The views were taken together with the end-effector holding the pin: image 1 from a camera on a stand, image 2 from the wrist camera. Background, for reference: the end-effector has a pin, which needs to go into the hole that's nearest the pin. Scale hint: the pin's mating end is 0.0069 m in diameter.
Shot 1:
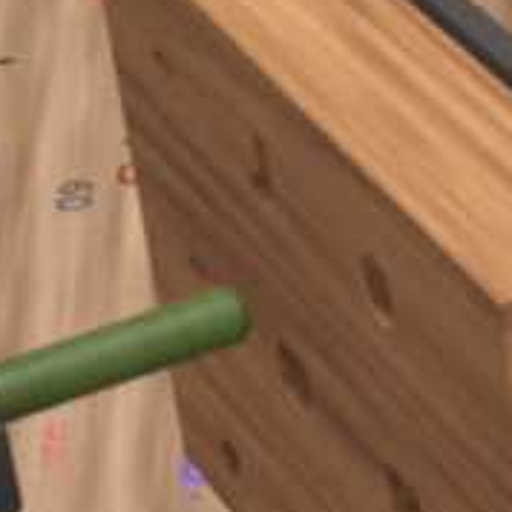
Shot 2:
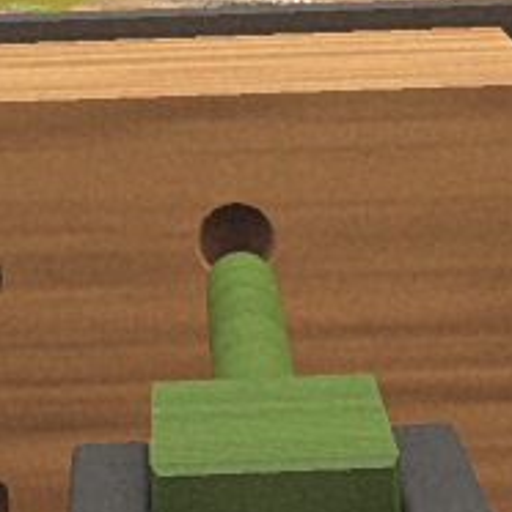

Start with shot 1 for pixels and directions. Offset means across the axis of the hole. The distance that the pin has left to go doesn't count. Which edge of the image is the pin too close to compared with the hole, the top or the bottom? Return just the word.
top
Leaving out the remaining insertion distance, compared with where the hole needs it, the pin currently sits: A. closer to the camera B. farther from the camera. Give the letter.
A
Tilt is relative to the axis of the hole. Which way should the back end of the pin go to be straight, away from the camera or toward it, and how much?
Away from the camera, 2 degrees.
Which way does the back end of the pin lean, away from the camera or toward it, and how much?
Toward the camera, 2 degrees.
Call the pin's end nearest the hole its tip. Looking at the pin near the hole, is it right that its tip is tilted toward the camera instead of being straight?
No
